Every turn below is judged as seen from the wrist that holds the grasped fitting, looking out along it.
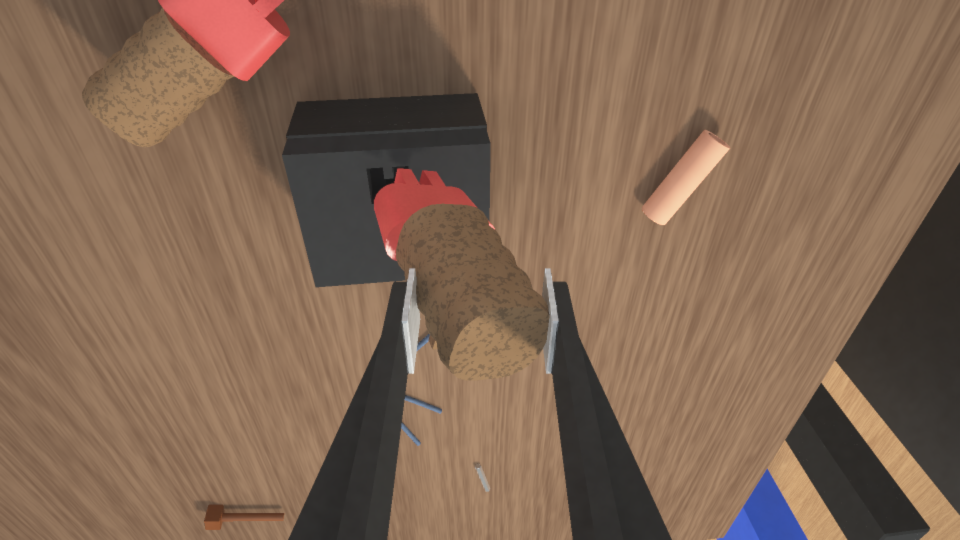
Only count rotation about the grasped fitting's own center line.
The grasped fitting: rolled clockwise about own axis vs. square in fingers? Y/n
yes
